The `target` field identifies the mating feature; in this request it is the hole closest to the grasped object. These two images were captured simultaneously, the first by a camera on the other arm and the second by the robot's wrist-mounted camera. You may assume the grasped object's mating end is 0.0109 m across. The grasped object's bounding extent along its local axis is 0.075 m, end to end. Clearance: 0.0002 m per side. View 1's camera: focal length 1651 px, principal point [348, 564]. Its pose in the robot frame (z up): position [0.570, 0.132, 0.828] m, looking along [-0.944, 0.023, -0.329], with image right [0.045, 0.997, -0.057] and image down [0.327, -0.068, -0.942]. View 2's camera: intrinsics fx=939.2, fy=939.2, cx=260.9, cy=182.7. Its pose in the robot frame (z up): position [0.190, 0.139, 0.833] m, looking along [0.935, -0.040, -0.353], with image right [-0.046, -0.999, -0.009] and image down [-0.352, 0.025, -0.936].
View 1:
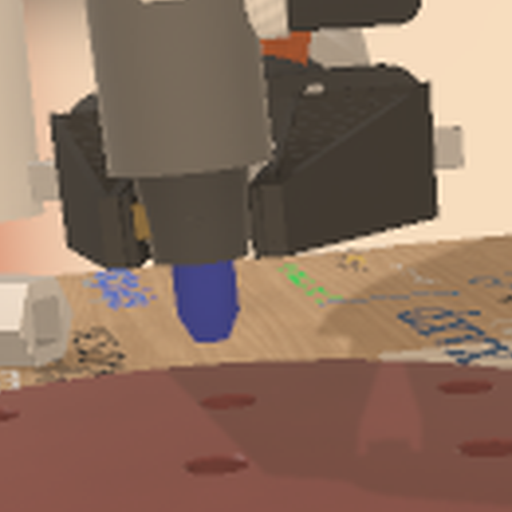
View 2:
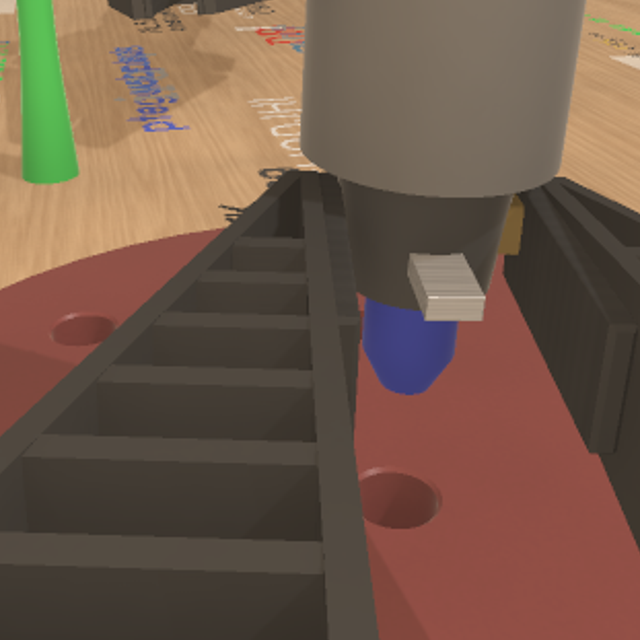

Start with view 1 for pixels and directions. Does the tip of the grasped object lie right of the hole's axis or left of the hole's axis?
right

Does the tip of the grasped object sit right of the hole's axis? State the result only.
yes

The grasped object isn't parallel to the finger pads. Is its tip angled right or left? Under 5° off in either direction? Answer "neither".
neither

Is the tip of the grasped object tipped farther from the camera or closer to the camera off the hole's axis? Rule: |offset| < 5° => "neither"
neither

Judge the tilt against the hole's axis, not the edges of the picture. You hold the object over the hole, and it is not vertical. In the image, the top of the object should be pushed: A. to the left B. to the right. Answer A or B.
B

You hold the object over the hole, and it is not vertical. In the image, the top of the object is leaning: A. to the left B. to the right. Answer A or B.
A

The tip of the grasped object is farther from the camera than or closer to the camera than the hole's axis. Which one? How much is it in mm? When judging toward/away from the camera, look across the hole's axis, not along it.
5.0 mm farther

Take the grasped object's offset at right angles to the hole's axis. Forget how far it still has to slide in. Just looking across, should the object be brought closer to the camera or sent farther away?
closer
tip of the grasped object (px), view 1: [211, 339]
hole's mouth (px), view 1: [217, 464]
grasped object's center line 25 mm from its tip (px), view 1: [194, 192]
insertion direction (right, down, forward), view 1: [0.06, 0.94, 0.33]
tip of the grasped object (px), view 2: [404, 379]
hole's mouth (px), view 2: [394, 496]
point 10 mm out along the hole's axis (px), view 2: [398, 432]
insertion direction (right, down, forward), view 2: [0.01, 0.94, 0.35]
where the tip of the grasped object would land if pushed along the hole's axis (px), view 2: [397, 522]
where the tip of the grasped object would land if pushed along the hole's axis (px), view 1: [221, 456]
